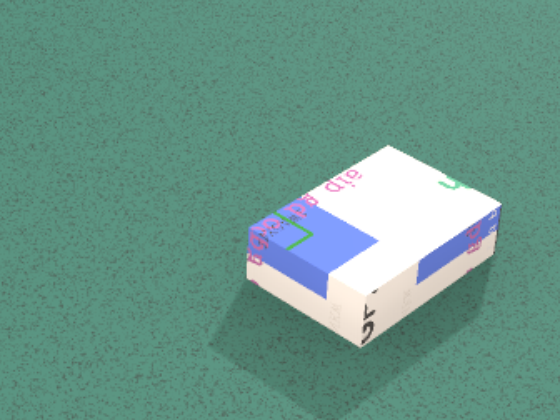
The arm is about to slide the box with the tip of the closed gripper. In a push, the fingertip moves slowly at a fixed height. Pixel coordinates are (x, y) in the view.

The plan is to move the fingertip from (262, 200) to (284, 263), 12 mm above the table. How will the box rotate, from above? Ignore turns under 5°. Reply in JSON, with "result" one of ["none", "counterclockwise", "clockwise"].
{"result": "counterclockwise"}
